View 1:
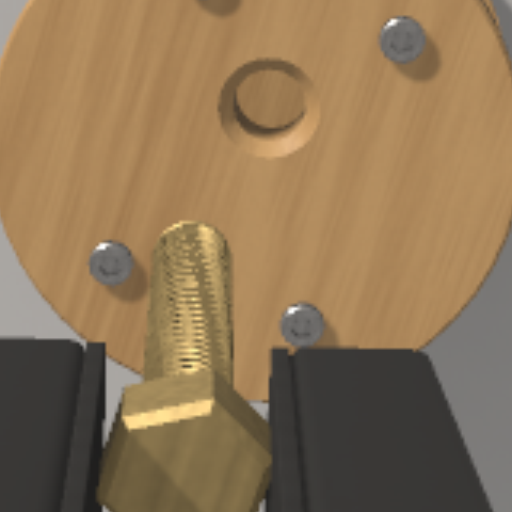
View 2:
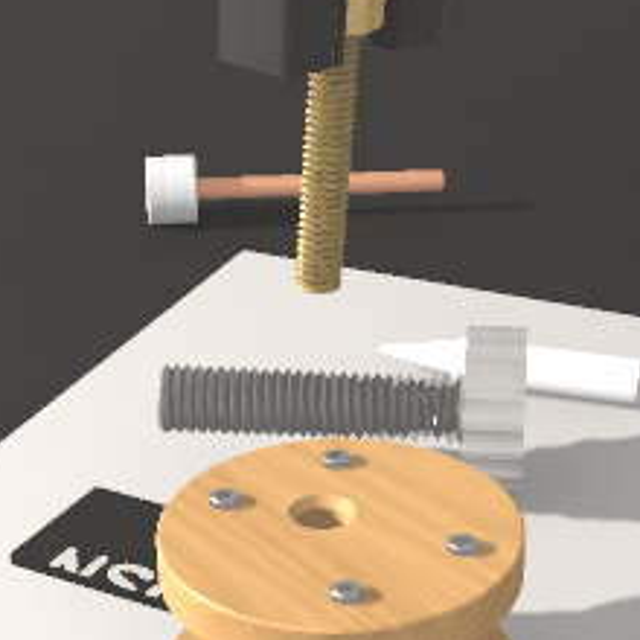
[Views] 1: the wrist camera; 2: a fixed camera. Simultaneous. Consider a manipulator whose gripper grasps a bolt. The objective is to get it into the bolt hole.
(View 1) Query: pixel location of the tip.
[192, 255]
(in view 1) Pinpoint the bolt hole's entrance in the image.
[269, 108]
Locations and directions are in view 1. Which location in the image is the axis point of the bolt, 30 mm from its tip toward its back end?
[187, 425]
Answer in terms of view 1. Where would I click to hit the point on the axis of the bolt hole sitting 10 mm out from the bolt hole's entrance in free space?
[263, 135]
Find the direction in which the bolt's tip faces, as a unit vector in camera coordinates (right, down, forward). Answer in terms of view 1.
[-0.01, -0.32, 0.95]
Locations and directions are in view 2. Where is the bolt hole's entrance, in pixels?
[322, 511]
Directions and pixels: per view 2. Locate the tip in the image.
[317, 285]
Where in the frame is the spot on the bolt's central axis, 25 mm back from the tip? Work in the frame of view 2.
[332, 91]
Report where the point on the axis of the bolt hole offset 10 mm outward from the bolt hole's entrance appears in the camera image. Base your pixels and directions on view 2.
[321, 447]
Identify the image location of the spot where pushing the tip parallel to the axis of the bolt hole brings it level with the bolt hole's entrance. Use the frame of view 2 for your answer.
[321, 530]
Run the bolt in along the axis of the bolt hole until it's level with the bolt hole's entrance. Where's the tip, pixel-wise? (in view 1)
[223, 138]
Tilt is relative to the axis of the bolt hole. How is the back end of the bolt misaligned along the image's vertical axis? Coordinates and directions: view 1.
Tilted down
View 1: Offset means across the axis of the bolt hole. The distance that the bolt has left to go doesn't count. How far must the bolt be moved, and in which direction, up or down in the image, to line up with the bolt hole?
3 mm up
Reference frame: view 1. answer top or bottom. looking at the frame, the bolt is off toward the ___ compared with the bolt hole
bottom
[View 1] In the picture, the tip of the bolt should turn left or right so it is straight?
right
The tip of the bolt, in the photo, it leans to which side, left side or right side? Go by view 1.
left
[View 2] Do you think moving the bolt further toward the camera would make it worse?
Yes
